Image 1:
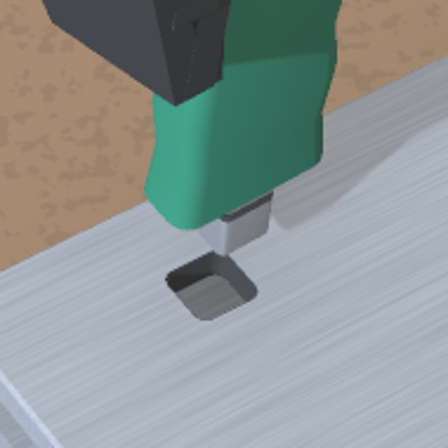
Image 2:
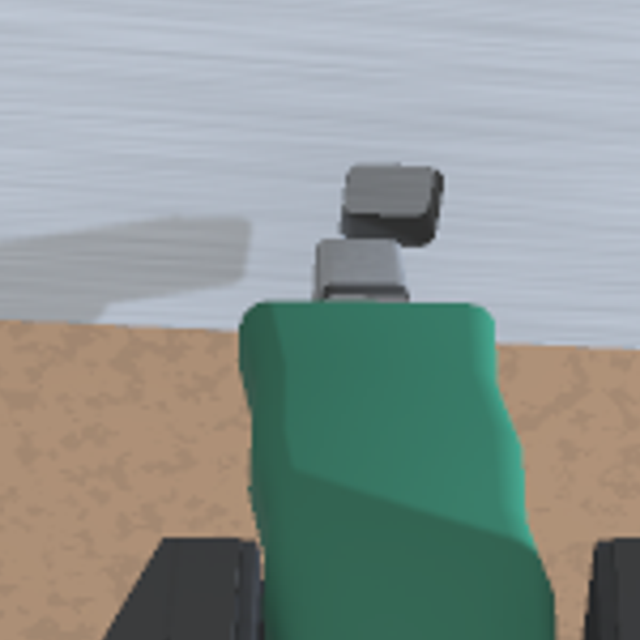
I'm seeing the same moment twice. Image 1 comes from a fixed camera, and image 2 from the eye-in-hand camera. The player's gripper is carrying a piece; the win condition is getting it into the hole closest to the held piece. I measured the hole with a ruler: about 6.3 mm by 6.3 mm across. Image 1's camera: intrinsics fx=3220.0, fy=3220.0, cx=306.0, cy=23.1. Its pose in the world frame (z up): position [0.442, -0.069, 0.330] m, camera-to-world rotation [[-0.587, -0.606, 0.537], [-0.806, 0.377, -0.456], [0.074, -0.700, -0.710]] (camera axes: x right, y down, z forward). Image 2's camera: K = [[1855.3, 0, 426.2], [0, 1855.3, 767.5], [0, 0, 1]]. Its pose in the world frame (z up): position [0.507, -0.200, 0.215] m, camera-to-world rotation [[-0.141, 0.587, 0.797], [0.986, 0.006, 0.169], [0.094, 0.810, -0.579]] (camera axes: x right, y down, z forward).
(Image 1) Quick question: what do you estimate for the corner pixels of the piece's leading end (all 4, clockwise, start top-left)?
x=183, y=217, x=233, y=190, x=271, y=232, x=220, y=260
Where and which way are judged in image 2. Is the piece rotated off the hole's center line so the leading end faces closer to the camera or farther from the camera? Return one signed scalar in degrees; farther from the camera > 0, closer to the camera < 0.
3
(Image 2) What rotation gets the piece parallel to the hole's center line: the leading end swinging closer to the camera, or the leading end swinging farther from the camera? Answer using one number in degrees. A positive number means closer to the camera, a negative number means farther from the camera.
3
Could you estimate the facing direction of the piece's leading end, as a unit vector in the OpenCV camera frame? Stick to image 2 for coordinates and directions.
[-0.12, -0.78, 0.62]
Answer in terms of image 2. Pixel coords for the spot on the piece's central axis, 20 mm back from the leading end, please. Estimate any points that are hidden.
x=386, y=482
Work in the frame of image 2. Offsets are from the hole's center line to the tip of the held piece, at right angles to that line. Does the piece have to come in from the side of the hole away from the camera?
Yes
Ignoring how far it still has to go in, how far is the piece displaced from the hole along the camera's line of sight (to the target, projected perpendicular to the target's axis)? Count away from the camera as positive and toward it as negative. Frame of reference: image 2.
+1.1 mm
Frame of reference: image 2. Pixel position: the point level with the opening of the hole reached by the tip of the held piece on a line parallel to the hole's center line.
x=350, y=225
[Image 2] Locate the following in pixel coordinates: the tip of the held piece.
x=355, y=272
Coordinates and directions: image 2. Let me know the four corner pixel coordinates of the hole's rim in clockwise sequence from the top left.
x=349, y=163, x=445, y=169, x=431, y=247, x=339, y=242
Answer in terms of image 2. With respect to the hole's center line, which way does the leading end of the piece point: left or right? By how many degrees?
1 deg left
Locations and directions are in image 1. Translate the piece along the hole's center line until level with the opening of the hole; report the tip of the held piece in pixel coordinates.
x=224, y=260
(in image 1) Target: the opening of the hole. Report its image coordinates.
x=211, y=285
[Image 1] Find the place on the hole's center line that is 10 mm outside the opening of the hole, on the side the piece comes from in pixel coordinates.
x=217, y=209
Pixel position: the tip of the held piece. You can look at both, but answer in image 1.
x=227, y=225
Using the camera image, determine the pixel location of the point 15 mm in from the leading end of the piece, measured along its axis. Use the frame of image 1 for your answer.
x=240, y=114
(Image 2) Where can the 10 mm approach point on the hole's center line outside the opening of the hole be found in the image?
x=404, y=307
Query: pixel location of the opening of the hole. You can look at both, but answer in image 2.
x=391, y=206
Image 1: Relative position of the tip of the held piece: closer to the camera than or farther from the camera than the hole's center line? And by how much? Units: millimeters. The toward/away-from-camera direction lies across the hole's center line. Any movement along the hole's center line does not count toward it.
2.9 mm farther
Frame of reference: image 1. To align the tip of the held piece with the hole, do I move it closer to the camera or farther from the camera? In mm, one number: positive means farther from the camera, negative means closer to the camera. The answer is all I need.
-2.9
